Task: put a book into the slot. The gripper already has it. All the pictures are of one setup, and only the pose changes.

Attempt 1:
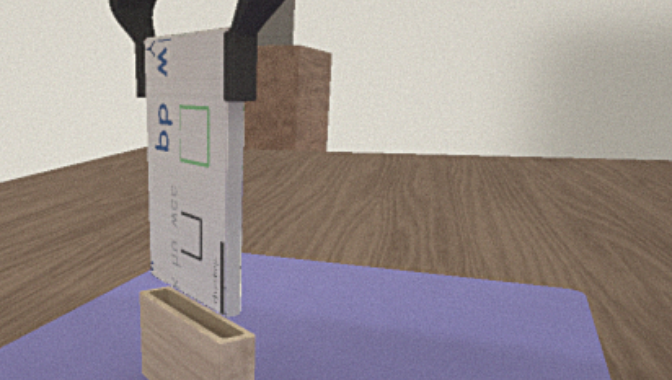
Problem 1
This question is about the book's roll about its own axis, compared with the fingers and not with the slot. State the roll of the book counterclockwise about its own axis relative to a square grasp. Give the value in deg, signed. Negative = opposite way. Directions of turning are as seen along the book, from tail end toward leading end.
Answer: 0
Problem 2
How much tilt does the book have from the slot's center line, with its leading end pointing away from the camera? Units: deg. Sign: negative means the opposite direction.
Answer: 0
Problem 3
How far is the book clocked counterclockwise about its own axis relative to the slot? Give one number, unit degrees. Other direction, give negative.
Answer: 0
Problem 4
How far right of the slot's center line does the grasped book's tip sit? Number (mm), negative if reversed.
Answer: 0.0

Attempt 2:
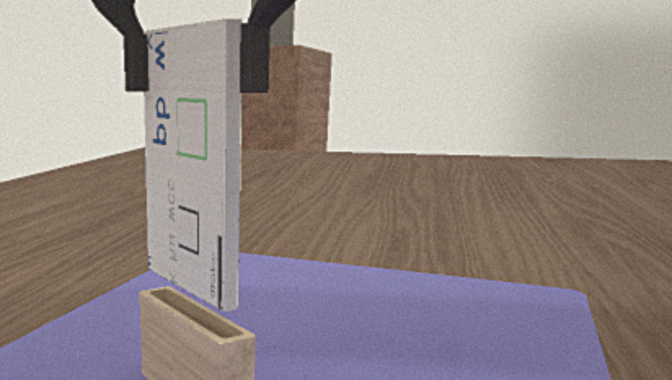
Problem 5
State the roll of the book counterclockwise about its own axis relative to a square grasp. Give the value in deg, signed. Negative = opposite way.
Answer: -14
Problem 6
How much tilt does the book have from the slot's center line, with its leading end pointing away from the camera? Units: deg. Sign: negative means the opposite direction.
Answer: 0
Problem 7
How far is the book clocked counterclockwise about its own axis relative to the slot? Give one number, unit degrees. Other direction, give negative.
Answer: 0
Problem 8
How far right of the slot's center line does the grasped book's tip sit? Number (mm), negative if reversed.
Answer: -1.0

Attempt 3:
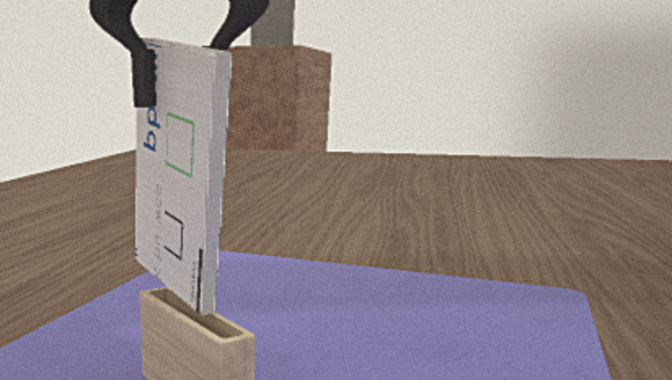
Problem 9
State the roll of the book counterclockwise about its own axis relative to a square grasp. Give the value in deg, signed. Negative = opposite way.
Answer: -31
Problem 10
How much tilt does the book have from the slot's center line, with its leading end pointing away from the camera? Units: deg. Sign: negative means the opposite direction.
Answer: 7
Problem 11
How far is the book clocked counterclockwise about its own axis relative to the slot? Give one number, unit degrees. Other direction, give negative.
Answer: 0
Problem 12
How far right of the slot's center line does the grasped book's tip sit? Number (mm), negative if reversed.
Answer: -8.4

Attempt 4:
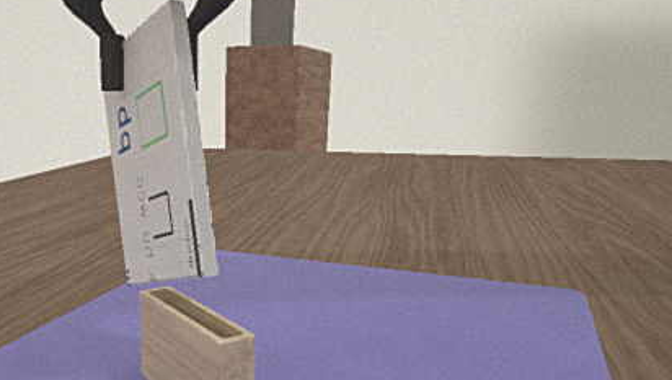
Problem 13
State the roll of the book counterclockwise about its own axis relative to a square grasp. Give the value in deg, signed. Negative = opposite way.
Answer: -29
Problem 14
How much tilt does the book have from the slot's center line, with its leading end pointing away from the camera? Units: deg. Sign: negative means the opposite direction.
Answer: -17
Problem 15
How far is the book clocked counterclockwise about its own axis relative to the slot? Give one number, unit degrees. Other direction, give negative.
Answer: 3
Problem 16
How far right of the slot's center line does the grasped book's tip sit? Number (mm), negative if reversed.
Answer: -9.1

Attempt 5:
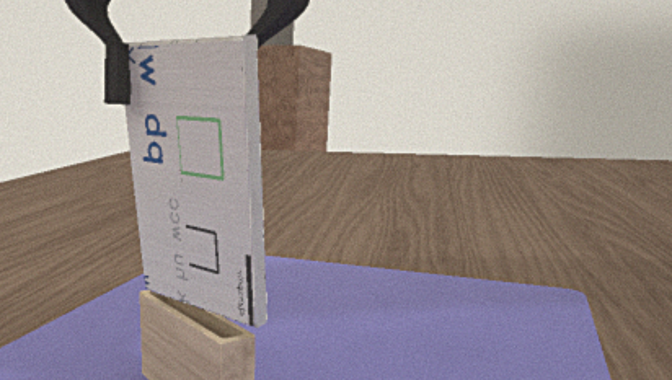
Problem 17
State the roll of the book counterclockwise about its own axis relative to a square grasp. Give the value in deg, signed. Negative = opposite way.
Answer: -19
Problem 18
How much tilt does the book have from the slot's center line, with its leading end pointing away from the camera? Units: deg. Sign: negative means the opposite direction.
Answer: 5
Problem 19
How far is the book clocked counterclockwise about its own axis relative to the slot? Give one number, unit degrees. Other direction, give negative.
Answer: 14
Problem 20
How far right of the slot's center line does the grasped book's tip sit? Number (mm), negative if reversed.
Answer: 4.1

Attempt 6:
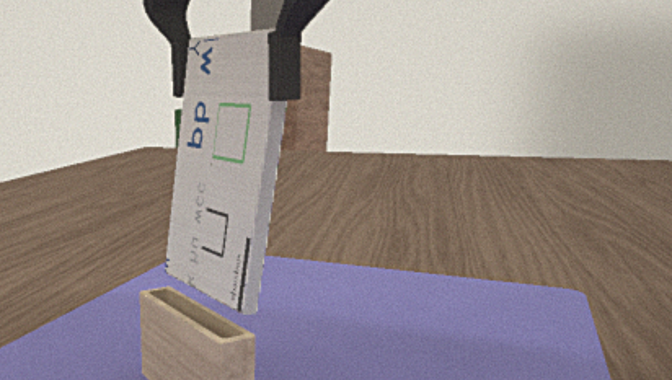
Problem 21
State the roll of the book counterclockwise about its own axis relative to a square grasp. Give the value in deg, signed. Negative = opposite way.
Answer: 0
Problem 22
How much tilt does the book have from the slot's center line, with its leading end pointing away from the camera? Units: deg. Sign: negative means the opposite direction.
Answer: -4
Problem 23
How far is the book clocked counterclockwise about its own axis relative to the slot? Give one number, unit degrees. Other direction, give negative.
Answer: 0
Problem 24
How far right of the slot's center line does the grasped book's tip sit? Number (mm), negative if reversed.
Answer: 6.0

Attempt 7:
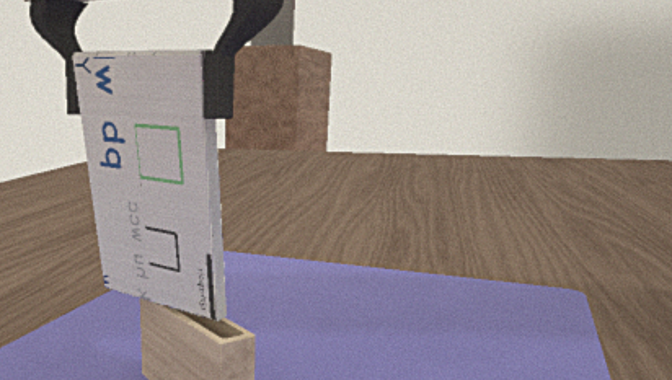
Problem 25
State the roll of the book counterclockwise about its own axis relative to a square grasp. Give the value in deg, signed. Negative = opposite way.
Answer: 0
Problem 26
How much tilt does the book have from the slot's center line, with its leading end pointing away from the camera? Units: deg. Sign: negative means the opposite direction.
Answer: 6
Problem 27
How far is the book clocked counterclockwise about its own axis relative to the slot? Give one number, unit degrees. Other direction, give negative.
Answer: 22
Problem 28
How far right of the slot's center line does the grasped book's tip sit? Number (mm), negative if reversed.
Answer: -12.3

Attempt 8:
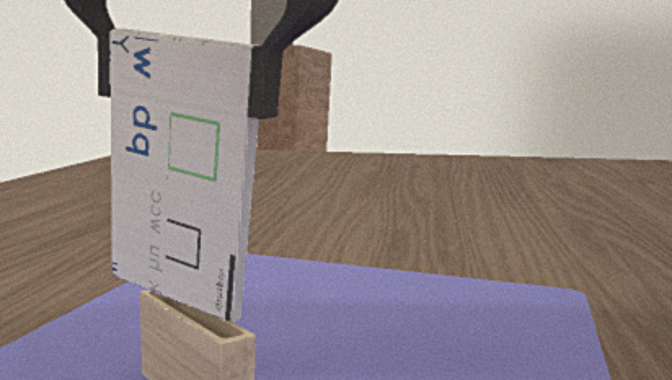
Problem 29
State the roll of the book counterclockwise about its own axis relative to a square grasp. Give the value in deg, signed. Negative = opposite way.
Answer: 2
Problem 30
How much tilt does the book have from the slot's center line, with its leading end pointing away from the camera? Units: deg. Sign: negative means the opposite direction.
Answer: 9
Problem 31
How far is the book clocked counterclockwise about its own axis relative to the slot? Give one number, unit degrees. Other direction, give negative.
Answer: 24
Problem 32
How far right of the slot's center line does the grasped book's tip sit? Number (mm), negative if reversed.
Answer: -7.7
